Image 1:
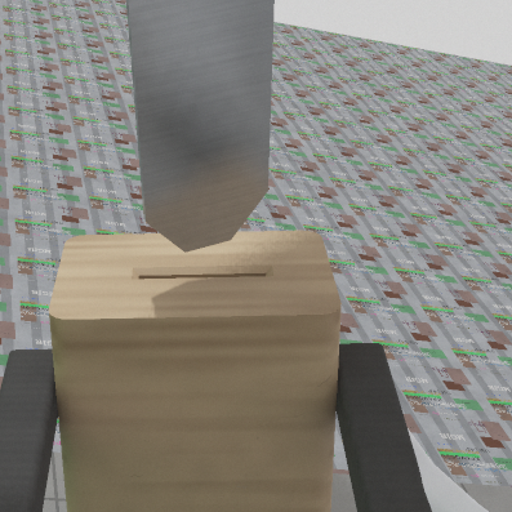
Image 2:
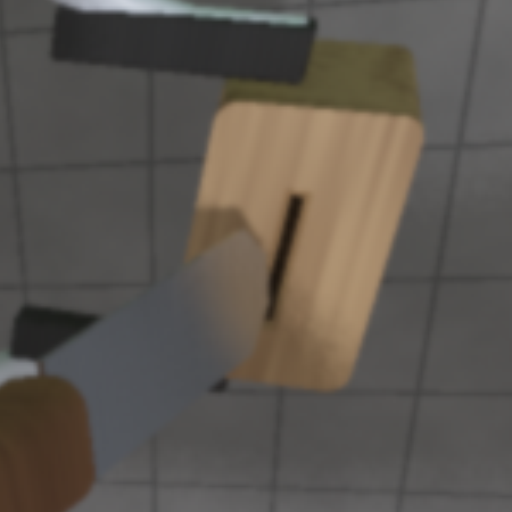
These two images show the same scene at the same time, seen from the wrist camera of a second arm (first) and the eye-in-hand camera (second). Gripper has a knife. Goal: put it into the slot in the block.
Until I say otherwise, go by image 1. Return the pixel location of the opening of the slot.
(202, 271)
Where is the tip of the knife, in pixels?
(207, 245)
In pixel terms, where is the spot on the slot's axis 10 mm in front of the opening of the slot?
(201, 210)
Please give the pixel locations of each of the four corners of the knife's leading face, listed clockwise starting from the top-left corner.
(184, 250), (229, 238), (230, 240), (185, 252)
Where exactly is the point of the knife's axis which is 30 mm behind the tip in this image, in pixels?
(203, 74)
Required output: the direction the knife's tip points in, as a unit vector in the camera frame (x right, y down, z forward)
[0.04, 0.69, 0.72]
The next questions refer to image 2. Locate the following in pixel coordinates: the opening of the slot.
(280, 262)
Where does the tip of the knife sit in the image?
(265, 277)
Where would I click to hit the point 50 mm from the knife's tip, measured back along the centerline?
(116, 387)
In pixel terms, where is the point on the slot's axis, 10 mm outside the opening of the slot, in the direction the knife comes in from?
(278, 285)
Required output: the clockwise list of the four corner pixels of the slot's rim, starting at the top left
(290, 196), (305, 198), (271, 324), (258, 322)
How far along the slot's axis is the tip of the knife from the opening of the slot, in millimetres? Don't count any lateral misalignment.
5.2 mm
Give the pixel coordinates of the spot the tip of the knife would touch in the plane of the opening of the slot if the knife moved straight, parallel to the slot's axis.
(267, 265)
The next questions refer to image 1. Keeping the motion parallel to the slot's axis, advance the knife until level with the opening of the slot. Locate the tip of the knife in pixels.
(207, 277)
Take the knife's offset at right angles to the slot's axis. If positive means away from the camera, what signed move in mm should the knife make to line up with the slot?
+1.8 mm
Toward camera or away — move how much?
1.8 mm away from the camera.
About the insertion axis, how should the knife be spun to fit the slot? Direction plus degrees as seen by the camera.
CW 19°
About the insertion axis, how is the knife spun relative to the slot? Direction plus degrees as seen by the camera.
CCW 19°
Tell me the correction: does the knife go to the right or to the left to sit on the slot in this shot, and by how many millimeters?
To the left, 0.8 millimeters
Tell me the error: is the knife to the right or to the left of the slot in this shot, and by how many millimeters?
To the right, 0.8 millimeters
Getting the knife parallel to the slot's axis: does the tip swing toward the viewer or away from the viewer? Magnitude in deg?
Toward, 20 degrees
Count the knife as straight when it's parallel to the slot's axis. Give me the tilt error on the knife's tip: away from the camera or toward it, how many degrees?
Away from the camera, 20°
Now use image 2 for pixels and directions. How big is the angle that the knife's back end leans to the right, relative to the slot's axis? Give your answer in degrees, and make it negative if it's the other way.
-19
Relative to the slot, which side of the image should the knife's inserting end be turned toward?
Left
